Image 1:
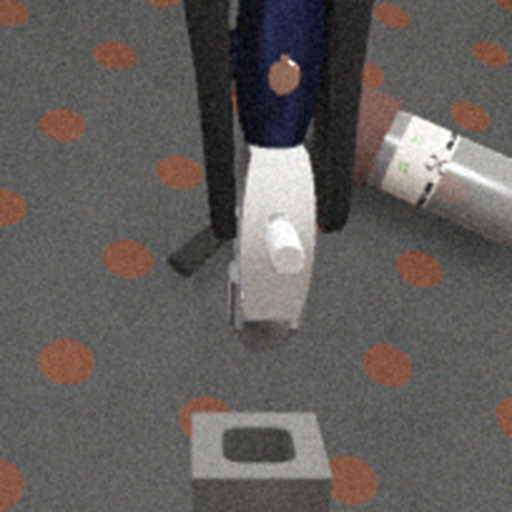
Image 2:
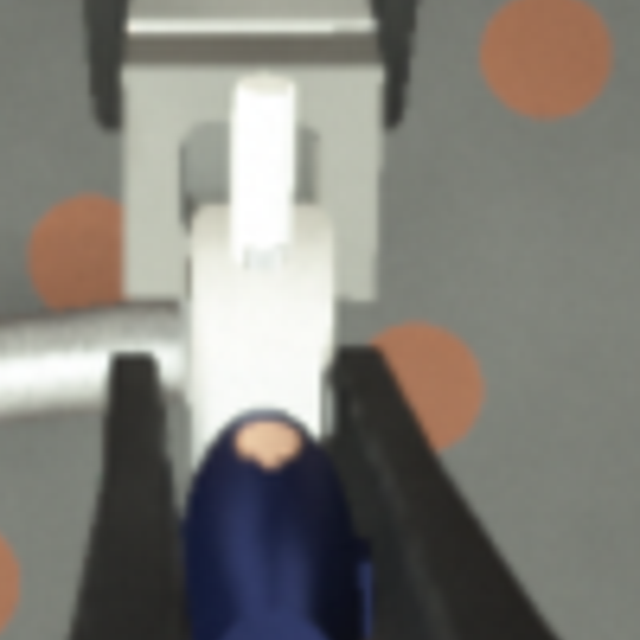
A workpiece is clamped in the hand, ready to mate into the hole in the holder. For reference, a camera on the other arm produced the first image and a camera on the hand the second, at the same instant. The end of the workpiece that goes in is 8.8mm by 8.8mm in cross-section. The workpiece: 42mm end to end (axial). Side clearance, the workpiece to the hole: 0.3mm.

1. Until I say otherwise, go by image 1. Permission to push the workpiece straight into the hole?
Yes. It's lined up and straight, so slide it straight in.
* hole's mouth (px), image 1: (257, 443)
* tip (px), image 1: (262, 344)
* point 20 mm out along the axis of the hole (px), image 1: (264, 302)
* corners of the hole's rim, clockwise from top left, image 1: (221, 426), (288, 426), (296, 461), (223, 461)
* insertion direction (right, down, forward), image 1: [-0.01, 0.87, 0.50]
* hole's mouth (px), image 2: (251, 186)
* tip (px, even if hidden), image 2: (254, 280)
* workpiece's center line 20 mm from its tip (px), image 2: (261, 446)
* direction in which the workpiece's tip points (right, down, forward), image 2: [0.06, -0.39, 0.92]
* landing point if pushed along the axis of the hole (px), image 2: (250, 187)
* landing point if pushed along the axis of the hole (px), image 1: (258, 443)
